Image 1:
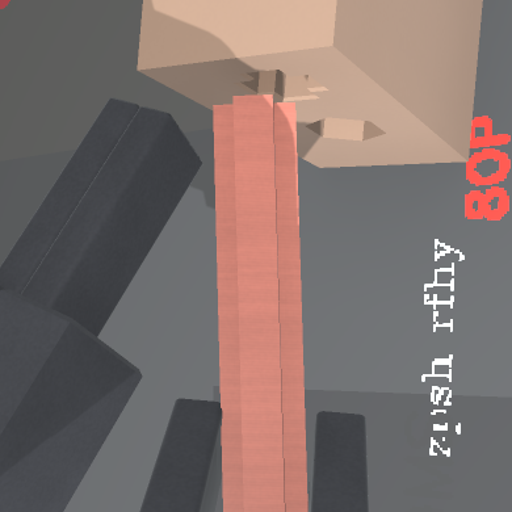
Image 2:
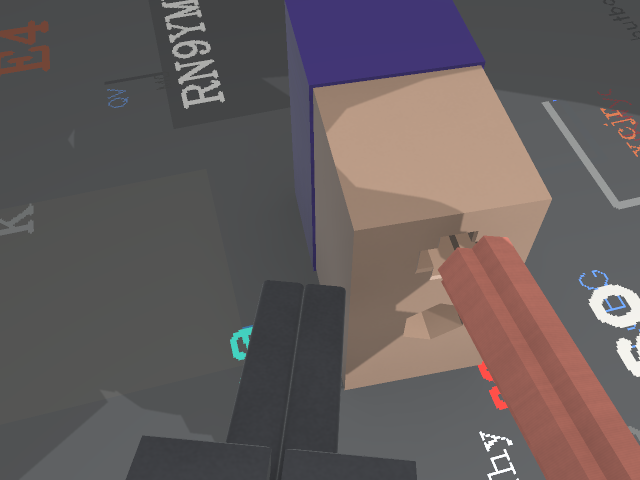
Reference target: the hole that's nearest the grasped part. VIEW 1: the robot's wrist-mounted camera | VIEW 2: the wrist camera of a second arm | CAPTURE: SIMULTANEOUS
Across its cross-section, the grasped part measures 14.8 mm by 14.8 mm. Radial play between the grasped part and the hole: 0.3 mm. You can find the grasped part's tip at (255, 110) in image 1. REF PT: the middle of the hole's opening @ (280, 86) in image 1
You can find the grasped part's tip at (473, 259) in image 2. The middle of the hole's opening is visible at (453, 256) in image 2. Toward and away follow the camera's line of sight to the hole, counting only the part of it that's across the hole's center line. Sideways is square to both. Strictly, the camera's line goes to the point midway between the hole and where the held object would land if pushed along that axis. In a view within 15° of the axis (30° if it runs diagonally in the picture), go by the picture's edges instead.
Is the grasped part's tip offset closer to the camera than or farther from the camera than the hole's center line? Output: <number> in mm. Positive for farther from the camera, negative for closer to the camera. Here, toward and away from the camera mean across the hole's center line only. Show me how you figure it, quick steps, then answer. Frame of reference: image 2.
Image 2: tip at (473, 259), hole at (453, 256)
Image 1: tip at (255, 110), hole at (280, 86)
Let g be the gap along the axis, d the offset away from image 2's camera, and s the offset to the right in image 2
s ≈ 3.8 mm
In image 2 it looks 2.1 mm out along the axis: 0.86 g + 0.52 d - 0.01 s = 2.1
In image 1 it looks -4.3 mm across the axis (right is positive): 0.8 d + 0.6 s = -4.3
Solving: g = 7.5 mm, d = -8.2 mm
Answer: -8.2
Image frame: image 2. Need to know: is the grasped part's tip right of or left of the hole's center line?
right
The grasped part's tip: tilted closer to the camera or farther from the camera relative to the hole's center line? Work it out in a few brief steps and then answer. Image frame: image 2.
If it were straight, the grasped part would be seen about 60° from end-on
It's seen about 63° from end-on
Its back end leans 63 - 60 = 3° farther from the camera, so its tip points closer to the camera
Answer: closer
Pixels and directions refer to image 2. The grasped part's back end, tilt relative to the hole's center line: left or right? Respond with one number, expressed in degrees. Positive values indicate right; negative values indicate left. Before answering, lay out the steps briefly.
Tip at (473, 259)
30 mm back along its center line: (549, 390)
If it were straight, that would be at (529, 395)
The difference has a component of 20.7 px right
At about 5.75 px/mm, that's 20.7 / 5.75 = 3.6 mm
Its back end leans asin(3.6 / 30) = 7° that way, so its tip points left
Answer: 7
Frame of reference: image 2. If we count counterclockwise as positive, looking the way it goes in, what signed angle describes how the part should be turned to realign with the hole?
28°
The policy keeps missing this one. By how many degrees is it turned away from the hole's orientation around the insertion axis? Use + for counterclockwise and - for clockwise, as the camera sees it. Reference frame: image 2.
-28°
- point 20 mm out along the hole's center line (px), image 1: (272, 189)
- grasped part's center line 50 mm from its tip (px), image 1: (262, 382)
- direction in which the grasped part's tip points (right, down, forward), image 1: [-0.03, -1.00, 0.05]
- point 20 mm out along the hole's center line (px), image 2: (483, 335)
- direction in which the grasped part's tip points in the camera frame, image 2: [-0.32, -0.76, 0.56]
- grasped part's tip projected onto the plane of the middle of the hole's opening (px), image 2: (462, 231)
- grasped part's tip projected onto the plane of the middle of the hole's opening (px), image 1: (258, 69)
